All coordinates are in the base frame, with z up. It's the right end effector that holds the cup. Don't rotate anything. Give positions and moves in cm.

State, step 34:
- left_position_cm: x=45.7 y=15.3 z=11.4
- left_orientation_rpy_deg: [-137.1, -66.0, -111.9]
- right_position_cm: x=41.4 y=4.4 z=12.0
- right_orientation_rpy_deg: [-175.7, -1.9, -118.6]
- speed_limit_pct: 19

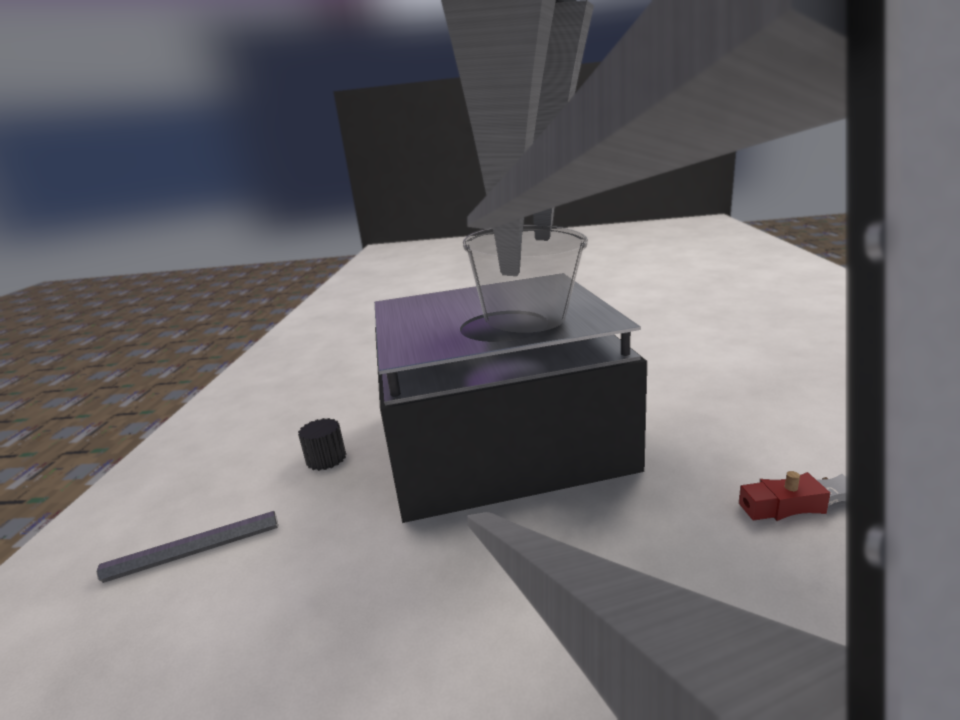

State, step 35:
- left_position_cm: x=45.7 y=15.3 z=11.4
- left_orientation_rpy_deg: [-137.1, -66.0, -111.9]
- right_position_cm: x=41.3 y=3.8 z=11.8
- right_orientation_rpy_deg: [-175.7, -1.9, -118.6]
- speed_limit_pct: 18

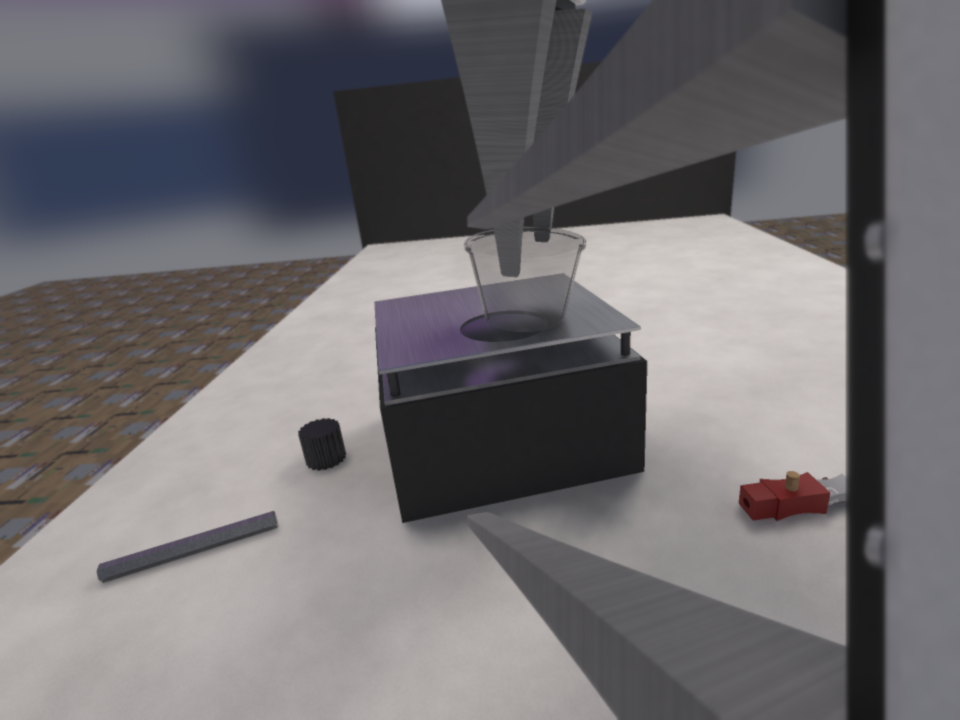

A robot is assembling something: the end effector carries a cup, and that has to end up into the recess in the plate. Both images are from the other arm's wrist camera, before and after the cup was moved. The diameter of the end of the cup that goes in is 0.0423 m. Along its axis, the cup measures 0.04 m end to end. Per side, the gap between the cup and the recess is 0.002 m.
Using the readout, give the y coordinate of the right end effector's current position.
3.8 cm
